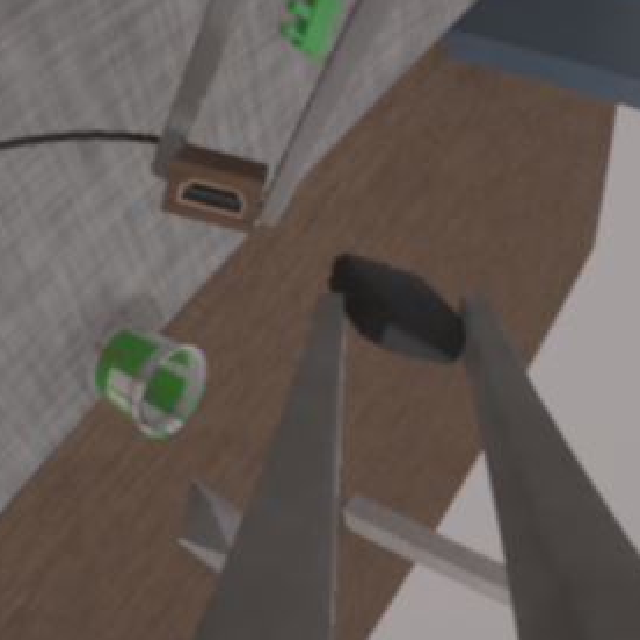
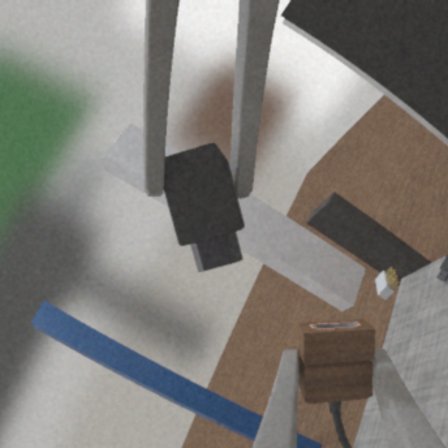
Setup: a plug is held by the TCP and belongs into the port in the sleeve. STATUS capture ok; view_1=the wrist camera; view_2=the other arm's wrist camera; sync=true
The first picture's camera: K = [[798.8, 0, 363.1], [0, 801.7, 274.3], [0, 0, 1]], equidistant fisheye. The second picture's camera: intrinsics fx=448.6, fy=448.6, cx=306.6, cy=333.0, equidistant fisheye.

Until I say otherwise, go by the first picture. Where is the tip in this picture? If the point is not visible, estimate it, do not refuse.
(363, 267)
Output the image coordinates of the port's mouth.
(212, 196)
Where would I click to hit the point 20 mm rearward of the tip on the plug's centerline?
(394, 305)
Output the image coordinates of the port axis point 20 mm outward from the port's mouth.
(202, 219)
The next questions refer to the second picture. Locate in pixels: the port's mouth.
(335, 325)
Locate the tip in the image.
(220, 266)
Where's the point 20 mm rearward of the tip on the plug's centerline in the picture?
(203, 201)
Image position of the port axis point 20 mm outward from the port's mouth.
(335, 262)
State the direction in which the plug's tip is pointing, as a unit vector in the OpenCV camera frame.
[0.23, 0.92, 0.32]
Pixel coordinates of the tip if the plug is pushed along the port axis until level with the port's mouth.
(224, 331)
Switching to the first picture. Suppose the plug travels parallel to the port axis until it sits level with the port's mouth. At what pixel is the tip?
(355, 240)
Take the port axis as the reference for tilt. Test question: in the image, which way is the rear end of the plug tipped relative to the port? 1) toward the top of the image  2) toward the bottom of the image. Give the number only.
2
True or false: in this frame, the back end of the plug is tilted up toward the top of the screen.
False
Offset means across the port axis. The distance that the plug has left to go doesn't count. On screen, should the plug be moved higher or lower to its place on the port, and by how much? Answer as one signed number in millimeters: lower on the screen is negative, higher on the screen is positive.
+11.2 mm
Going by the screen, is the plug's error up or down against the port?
The error is down on the screen.
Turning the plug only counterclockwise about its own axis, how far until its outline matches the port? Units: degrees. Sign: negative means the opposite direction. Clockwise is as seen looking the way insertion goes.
4
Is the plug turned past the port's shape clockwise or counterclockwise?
clockwise
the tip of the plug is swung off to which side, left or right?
left
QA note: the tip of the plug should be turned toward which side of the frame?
Right
